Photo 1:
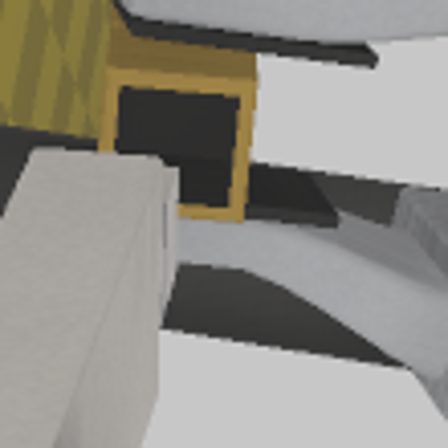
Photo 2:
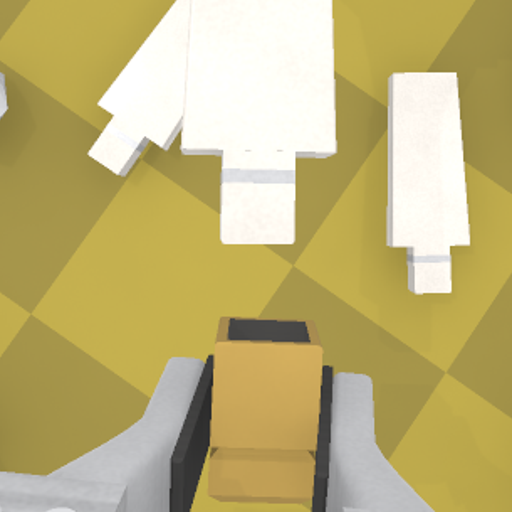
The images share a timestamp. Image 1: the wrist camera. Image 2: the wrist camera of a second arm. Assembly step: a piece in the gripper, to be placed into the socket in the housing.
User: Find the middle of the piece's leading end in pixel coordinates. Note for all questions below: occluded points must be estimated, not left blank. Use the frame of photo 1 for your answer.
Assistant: [120, 214]
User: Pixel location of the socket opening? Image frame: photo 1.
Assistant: [174, 147]
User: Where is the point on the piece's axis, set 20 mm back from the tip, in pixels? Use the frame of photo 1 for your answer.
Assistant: [83, 307]
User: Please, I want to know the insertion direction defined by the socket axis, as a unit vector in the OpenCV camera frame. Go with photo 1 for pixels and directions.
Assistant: [0.06, -0.28, 0.96]
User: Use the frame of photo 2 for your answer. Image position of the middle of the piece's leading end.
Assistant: [255, 242]
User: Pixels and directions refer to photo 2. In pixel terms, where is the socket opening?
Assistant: [268, 330]
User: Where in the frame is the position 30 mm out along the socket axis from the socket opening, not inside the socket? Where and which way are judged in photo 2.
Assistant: [278, 133]
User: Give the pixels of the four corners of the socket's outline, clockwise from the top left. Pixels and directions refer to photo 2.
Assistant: [229, 318], [305, 321], [310, 342], [226, 339]
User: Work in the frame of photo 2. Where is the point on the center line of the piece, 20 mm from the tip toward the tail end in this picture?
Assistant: [257, 116]
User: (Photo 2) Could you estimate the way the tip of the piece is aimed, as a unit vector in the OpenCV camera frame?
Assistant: [-0.02, 1.00, -0.06]
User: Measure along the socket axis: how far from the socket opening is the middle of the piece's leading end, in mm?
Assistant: 12.5 mm
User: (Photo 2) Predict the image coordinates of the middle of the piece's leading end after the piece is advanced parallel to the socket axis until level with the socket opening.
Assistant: [251, 321]
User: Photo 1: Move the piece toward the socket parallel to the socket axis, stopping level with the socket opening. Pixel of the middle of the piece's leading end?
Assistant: [125, 167]
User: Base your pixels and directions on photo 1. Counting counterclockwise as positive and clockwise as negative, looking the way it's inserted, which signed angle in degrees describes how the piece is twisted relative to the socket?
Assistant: 4°
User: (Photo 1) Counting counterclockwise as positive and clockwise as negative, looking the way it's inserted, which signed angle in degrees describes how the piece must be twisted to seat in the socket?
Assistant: -4°
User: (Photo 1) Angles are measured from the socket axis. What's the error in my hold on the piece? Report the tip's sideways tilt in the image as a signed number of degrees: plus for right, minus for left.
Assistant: 7°
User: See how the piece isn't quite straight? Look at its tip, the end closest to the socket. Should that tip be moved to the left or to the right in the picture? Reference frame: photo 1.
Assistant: Left
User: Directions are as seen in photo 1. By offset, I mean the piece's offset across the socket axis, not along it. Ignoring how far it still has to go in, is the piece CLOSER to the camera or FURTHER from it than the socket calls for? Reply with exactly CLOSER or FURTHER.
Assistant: FURTHER
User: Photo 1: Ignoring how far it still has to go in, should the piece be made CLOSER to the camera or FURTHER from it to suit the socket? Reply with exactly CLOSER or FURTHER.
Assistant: CLOSER
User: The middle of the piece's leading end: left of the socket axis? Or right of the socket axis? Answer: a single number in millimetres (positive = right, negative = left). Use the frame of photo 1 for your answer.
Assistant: -4.8
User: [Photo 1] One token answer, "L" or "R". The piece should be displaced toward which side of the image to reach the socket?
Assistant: R
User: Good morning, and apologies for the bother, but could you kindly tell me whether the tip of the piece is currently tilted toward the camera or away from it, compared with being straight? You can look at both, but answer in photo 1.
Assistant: Toward
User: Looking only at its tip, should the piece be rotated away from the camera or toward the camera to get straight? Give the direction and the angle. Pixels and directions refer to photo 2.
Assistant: Away from the camera, 7°
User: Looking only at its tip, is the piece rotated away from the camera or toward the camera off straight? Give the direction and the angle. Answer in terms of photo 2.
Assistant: Toward the camera, 7°
